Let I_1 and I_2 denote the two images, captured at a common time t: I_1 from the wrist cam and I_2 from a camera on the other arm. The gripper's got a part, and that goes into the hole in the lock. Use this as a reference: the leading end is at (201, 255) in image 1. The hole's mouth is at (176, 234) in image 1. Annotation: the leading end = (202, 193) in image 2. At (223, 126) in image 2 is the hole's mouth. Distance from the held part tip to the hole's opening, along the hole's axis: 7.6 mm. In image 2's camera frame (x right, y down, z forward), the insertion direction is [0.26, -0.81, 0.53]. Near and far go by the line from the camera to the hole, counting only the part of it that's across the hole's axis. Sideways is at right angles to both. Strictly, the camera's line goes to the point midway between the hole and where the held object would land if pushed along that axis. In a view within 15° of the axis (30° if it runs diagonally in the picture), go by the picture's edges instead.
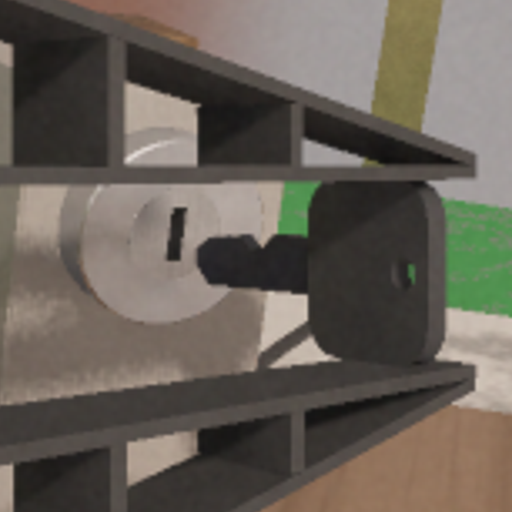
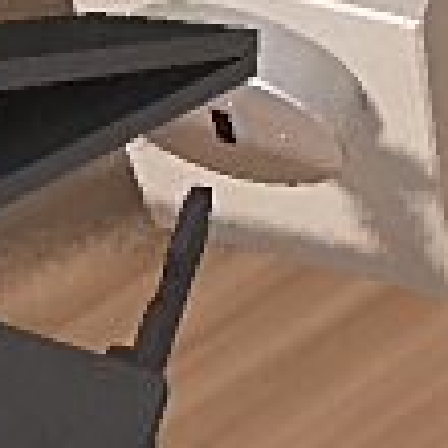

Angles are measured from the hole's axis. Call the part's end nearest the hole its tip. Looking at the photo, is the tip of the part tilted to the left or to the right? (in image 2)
To the left.

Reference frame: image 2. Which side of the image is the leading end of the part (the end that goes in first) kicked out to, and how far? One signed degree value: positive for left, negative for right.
2°

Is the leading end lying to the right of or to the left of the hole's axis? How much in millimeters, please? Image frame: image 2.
Right, 0.4 mm

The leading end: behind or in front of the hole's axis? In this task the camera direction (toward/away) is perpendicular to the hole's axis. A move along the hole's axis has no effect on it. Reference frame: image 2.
Behind

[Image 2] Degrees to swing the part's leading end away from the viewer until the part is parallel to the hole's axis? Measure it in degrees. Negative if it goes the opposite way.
-16

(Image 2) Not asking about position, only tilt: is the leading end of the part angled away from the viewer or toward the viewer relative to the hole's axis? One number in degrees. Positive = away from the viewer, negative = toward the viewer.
16
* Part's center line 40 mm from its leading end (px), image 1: (395, 271)
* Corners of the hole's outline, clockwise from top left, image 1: (172, 207), (187, 207), (179, 260), (165, 260)
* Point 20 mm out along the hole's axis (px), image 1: (244, 278)
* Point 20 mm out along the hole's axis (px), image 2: (159, 297)
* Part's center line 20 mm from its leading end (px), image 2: (152, 349)
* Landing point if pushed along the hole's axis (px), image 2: (226, 130)
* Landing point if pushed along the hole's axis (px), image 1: (176, 239)

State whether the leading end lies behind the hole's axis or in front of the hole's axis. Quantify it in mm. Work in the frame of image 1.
Behind, 0.6 mm
